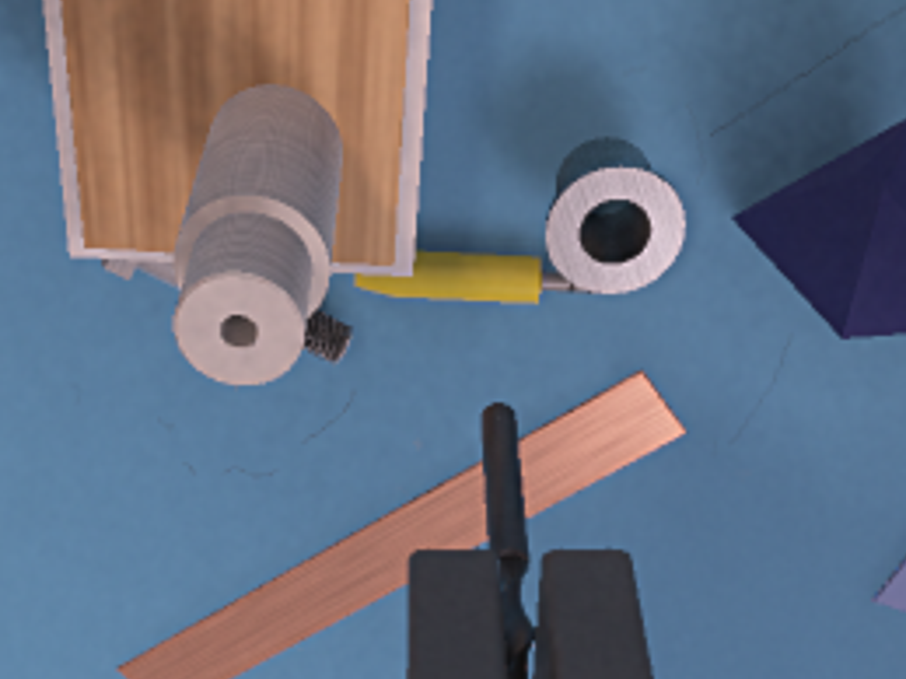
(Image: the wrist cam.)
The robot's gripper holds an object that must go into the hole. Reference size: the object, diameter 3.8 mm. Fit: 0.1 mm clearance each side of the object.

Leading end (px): (498, 415)
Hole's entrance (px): (238, 332)
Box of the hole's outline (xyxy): [220, 316, 257, 348]
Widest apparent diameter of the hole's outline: 38 px
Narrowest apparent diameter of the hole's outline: 32 px
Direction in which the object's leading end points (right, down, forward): [0.00, -0.62, 0.78]
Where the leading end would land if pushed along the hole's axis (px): (494, 365)
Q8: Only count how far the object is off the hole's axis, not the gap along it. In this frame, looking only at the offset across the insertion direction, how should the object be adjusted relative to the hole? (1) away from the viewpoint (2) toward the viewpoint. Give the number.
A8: 2
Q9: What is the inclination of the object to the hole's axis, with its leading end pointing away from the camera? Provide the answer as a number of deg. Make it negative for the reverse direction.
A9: 0
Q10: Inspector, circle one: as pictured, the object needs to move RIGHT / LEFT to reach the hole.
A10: Left
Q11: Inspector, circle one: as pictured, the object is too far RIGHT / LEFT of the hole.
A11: Right
